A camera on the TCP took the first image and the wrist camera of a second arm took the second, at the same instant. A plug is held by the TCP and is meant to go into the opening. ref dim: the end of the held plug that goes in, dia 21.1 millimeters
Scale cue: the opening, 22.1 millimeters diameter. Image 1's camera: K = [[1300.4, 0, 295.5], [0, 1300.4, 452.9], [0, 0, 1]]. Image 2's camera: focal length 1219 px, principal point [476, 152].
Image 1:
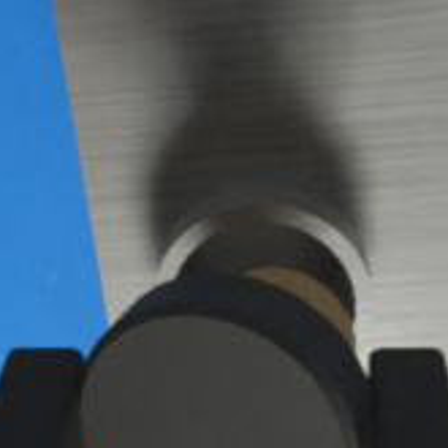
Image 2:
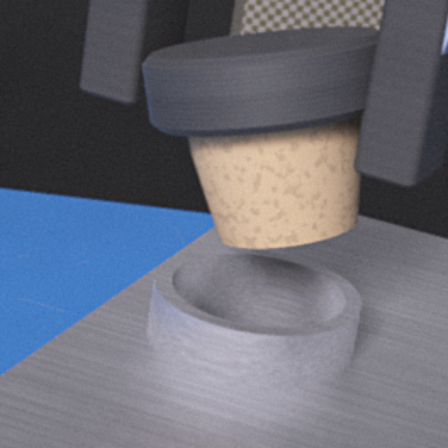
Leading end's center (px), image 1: [282, 339]
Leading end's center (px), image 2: [289, 228]
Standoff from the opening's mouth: 8.9 mm

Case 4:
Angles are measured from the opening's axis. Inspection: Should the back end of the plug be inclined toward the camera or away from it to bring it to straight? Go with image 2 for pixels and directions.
The back end should be inclined 6° toward the camera.

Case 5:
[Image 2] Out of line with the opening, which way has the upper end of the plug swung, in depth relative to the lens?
Away from the lens
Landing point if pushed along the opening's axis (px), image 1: [282, 305]
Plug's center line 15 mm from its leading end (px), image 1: [238, 402]
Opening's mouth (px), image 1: [262, 309]
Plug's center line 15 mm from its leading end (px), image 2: [274, 111]
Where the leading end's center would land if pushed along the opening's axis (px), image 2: [277, 292]
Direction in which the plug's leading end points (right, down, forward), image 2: [0.09, 0.98, 0.20]

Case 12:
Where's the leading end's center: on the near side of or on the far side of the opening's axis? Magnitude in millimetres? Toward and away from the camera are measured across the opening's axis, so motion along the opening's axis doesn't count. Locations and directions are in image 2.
0.4 mm to the near side
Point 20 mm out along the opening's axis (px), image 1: [260, 390]
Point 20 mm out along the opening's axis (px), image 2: [285, 140]
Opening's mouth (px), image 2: [260, 288]

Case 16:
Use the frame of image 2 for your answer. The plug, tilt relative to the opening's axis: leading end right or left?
Right
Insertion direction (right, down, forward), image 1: [-0.01, -0.52, 0.86]

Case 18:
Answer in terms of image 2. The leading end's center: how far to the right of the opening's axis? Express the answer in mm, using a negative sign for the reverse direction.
2.3

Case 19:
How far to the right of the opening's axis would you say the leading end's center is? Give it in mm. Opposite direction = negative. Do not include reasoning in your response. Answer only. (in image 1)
2.3

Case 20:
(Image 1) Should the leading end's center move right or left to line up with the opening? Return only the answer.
Left
